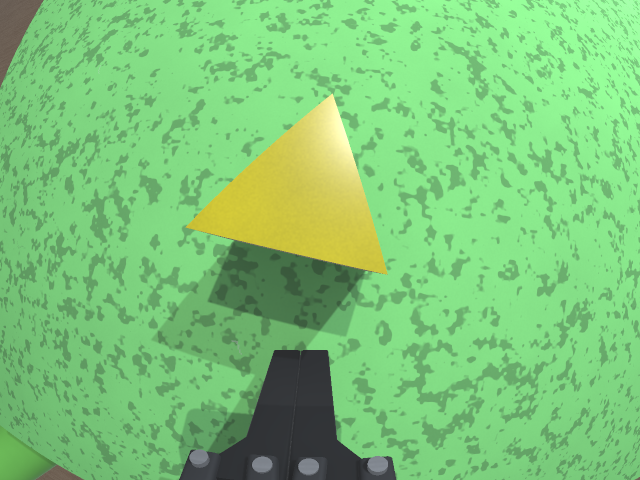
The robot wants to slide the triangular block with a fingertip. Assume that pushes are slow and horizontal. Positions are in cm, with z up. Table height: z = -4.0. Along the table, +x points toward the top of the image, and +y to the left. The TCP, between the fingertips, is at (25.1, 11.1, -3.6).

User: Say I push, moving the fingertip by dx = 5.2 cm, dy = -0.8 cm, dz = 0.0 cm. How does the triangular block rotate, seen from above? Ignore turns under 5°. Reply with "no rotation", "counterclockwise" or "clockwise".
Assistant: counterclockwise

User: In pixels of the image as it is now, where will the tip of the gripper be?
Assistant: (325, 230)
